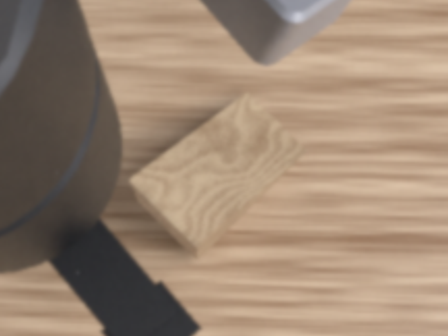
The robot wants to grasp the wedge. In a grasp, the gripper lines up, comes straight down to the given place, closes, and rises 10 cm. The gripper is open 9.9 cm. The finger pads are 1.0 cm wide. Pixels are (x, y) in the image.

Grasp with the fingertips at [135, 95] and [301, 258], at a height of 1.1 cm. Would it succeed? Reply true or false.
true
